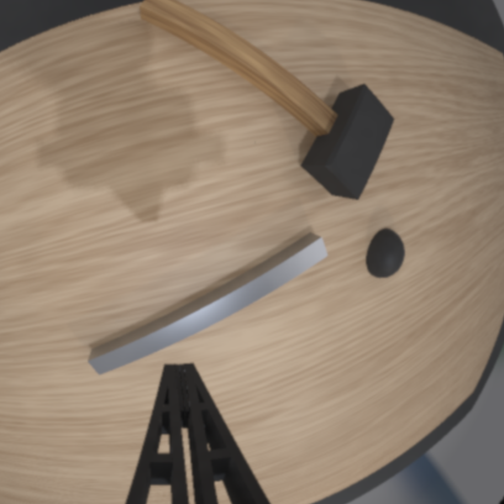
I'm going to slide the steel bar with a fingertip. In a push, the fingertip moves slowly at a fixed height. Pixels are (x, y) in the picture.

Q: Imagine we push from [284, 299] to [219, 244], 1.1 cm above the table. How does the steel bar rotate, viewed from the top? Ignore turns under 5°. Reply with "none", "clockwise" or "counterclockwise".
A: counterclockwise
